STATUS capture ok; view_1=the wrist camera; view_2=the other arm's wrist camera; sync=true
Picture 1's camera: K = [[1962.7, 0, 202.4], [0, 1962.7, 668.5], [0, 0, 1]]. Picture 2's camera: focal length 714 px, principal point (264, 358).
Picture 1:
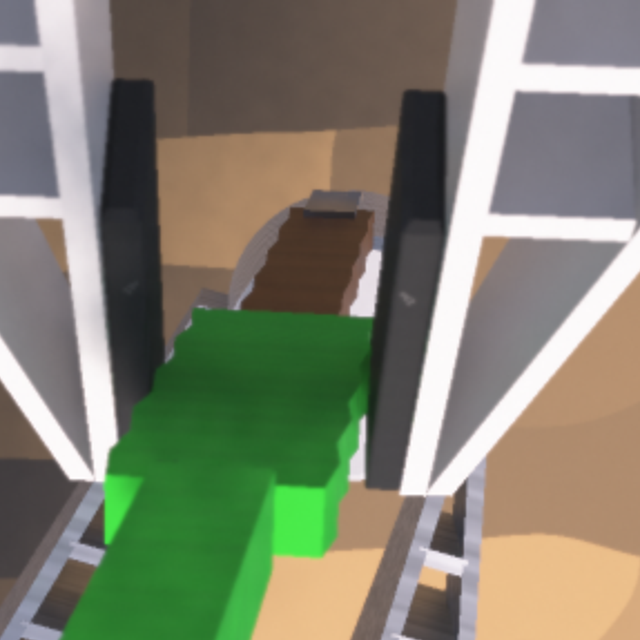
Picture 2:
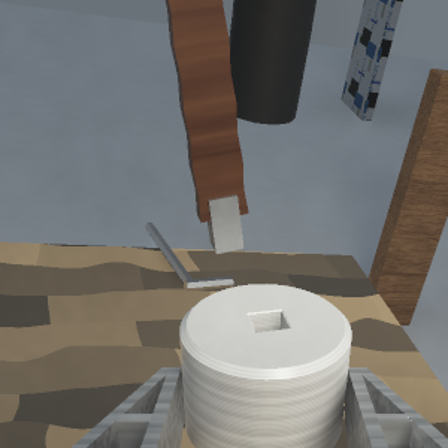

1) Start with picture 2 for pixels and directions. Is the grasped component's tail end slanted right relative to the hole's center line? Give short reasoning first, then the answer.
Tip at (227, 246)
20 mm back along its center line: (207, 100)
If it were straight, that would be at (225, 100)
The difference has a component of 18.3 px left
At about 8.04 px/mm, that's 18.3 / 8.04 = 2.3 mm
Its tail end leans asin(2.3 / 20) = 7° that way, so its tip points right
Final answer: no
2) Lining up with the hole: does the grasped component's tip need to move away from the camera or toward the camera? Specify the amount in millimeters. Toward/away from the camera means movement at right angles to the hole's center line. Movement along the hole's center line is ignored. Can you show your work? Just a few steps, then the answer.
Picture 2: tip at (227, 246), hole at (269, 320)
Picture 1: tip at (336, 214), hole at (356, 361)
Let g be the gap along the axis, d the offset away from picture 2's camera, and s the offset to the right in picture 2
s ≈ -5.7 mm
In picture 2 it looks 10.3 mm out along the axis: 0.85 g + 0.53 d + 0.02 s = 10.3
In picture 1 it looks -11.8 mm out along the axis: 0.32 g - 0.88 d + 0.35 s = -11.8
Solving: g = 4.3 mm, d = 12.7 mm
Final answer: toward, 12.7 mm
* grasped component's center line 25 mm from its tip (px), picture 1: (305, 292)
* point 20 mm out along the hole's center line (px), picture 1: (363, 445)
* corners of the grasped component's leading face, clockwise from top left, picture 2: (210, 243), (237, 238), (244, 249), (216, 254)
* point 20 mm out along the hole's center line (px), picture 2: (273, 170)
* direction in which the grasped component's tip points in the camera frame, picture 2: [0.09, 0.82, 0.56]
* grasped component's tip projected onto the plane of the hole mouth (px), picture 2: (227, 273)
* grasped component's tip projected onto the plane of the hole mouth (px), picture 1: (336, 201)
